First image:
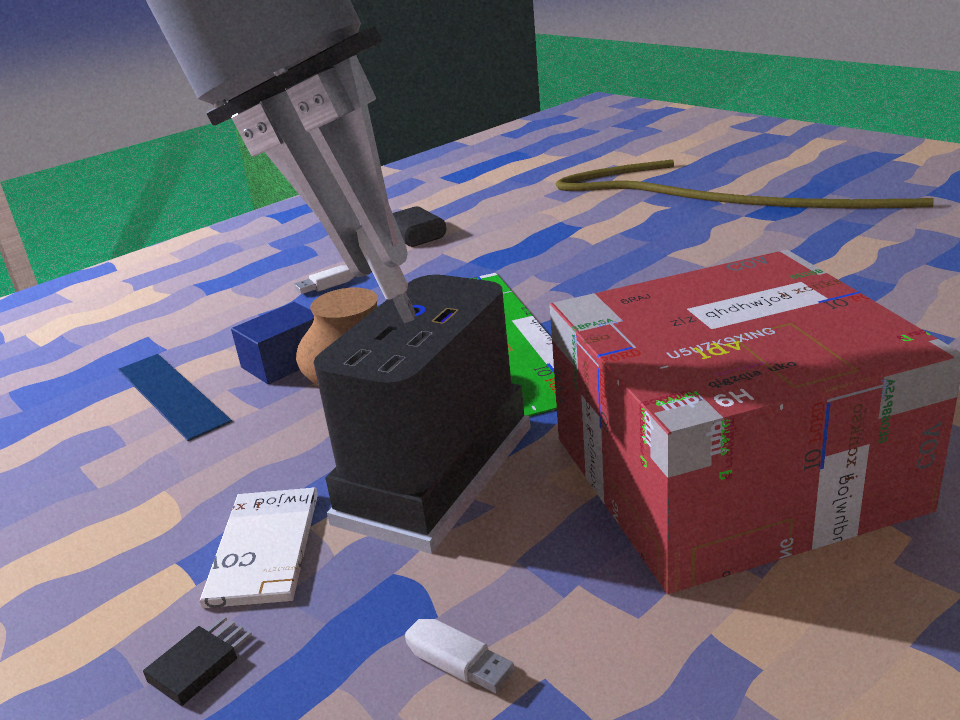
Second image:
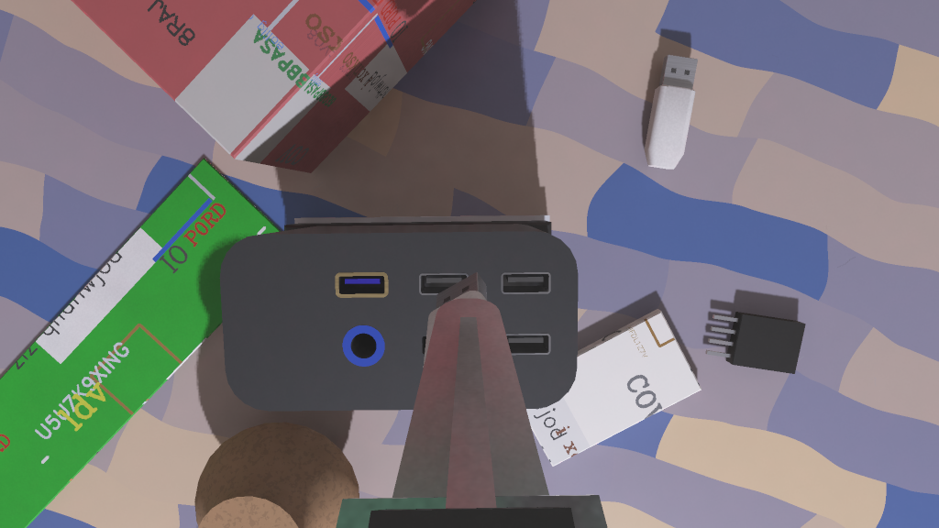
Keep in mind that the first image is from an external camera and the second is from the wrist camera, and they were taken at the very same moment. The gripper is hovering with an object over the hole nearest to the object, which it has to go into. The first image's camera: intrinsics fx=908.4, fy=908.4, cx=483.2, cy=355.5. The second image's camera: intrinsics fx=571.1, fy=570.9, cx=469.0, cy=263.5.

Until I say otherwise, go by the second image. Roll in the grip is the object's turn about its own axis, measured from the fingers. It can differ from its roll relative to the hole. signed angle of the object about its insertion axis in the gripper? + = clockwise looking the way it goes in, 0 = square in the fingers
-32°
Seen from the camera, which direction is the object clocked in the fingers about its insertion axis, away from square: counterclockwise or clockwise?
counterclockwise
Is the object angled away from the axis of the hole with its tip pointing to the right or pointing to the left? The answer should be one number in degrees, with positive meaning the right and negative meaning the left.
-1
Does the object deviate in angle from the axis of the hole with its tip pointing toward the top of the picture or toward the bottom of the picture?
Up
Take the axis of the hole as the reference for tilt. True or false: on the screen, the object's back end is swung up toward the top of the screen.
False
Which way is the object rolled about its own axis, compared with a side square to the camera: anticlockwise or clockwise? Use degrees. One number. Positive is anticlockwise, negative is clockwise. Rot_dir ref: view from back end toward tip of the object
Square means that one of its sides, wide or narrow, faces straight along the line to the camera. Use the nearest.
+33
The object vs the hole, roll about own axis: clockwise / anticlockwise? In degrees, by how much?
Anticlockwise, 32°
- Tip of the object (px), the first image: (410, 318)
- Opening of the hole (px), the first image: (419, 338)
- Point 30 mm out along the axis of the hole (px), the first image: (410, 274)
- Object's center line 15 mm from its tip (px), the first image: (394, 286)
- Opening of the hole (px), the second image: (443, 284)
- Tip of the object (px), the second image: (461, 289)
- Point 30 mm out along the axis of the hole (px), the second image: (436, 303)
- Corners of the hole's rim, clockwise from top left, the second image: (420, 275), (466, 274), (466, 292), (421, 293)
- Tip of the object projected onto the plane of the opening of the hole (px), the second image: (462, 282)
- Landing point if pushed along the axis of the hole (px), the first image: (414, 344)
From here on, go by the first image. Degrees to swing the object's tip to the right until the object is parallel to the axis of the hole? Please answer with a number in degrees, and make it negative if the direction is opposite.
-17
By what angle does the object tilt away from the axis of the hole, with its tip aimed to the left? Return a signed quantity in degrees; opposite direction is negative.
-17
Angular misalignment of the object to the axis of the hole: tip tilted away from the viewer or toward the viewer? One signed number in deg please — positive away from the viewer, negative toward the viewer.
-12
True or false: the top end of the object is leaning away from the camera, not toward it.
True
